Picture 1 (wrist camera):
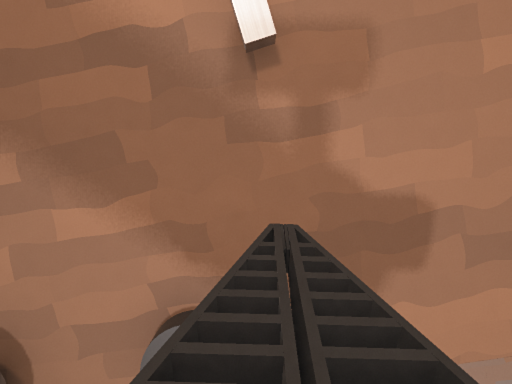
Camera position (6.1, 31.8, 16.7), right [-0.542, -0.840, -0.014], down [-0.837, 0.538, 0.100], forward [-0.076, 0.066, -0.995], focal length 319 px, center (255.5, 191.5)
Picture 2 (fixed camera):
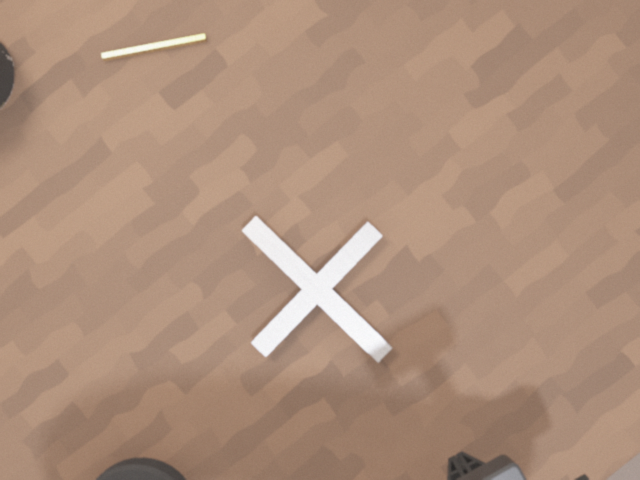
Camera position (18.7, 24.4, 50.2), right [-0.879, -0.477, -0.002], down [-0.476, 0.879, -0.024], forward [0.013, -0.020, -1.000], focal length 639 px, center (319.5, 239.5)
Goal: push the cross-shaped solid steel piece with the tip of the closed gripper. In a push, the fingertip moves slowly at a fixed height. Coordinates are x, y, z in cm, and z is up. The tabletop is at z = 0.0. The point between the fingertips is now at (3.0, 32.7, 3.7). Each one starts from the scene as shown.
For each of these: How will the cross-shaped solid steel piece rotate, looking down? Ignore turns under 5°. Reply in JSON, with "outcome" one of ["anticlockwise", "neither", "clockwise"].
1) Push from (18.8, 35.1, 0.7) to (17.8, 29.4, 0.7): {"outcome": "neither"}
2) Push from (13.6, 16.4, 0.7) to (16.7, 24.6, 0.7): {"outcome": "neither"}
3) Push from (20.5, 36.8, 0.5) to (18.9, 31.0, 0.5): {"outcome": "neither"}
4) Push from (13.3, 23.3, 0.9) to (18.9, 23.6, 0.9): {"outcome": "anticlockwise"}
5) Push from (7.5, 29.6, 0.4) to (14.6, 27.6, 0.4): {"outcome": "neither"}
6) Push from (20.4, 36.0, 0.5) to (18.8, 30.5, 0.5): {"outcome": "neither"}
